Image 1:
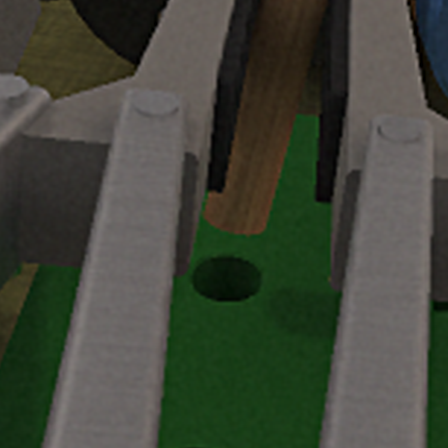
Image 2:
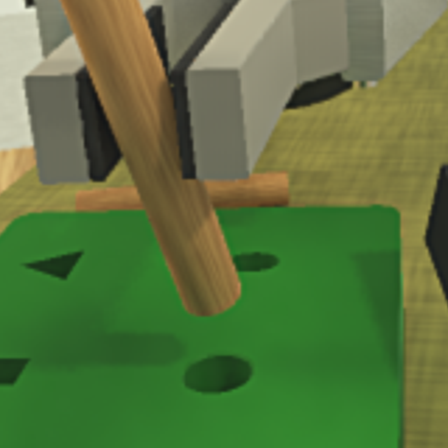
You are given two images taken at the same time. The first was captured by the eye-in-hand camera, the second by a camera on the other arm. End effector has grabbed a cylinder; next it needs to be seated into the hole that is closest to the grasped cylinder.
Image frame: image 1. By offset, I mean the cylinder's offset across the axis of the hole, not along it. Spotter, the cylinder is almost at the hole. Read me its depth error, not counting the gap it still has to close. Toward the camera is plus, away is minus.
+2.5 mm
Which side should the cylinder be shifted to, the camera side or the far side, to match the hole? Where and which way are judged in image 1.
The far side, 2.5 mm.
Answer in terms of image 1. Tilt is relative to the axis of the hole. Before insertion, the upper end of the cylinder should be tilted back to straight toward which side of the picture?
Left
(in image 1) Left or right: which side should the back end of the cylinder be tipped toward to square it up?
Left
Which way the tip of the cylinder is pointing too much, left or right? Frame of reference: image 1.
It points too much to the left.
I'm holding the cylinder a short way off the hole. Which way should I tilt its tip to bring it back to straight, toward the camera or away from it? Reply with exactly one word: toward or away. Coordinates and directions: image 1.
away
